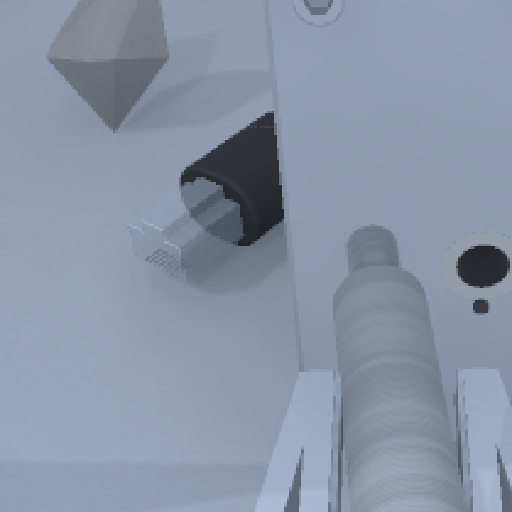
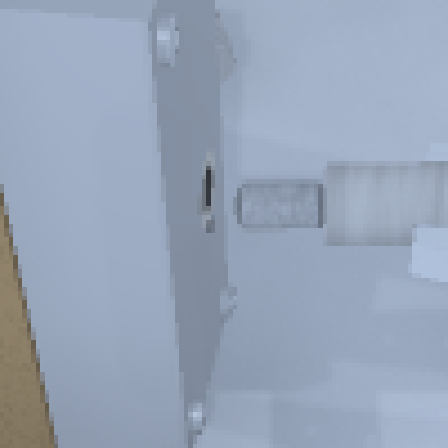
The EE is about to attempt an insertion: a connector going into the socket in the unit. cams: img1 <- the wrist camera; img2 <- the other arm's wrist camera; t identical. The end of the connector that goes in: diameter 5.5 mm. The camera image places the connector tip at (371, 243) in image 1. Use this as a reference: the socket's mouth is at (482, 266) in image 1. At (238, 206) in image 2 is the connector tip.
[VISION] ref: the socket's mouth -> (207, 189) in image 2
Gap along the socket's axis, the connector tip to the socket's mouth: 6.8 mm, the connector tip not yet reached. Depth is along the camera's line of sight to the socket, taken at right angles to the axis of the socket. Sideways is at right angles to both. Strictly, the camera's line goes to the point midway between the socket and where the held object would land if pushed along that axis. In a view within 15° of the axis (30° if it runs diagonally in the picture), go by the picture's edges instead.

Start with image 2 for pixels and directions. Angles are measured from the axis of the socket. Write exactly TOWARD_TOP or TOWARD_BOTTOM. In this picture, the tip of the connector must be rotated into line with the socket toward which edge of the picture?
TOWARD_TOP
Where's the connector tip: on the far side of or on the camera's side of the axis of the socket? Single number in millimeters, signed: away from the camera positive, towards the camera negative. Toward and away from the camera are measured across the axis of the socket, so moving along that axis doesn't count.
-15
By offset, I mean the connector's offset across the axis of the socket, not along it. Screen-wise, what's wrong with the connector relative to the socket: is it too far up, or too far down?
It's too far down on the screen.
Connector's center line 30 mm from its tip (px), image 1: (397, 432)
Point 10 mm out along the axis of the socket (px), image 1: (488, 322)
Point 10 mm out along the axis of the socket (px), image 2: (280, 196)
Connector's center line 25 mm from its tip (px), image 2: (441, 204)
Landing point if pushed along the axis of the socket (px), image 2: (184, 200)
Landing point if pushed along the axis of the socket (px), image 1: (371, 206)
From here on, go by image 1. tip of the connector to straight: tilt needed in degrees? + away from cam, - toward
-3°
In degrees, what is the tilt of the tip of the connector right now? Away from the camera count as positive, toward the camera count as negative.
+3°
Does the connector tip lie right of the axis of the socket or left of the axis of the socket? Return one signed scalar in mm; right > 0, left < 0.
-12
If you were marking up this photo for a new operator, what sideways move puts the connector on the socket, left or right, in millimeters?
Right, 12 mm
